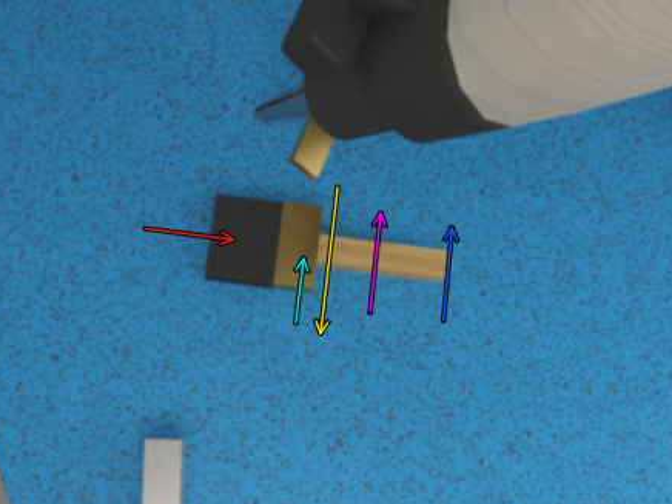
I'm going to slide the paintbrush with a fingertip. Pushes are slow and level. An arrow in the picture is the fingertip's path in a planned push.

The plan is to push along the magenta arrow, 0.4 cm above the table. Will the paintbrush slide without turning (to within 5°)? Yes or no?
No
